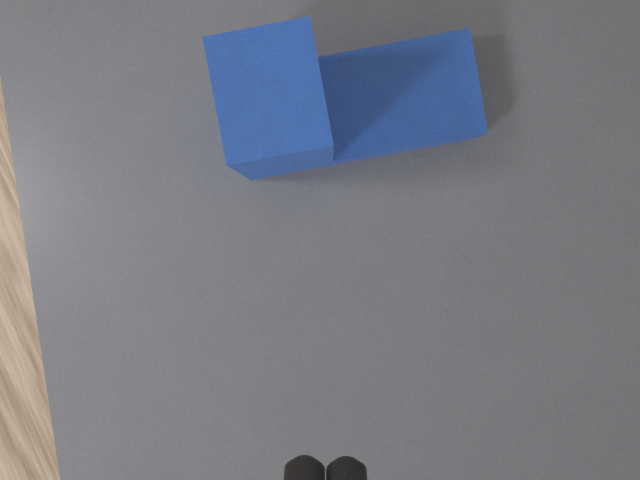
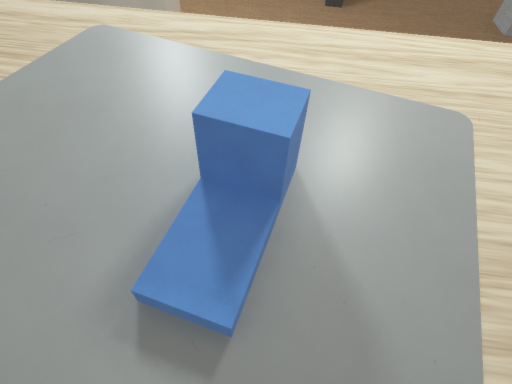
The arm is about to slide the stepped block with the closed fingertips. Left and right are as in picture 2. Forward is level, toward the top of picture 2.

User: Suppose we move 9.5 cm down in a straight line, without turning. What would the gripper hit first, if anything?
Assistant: Nothing
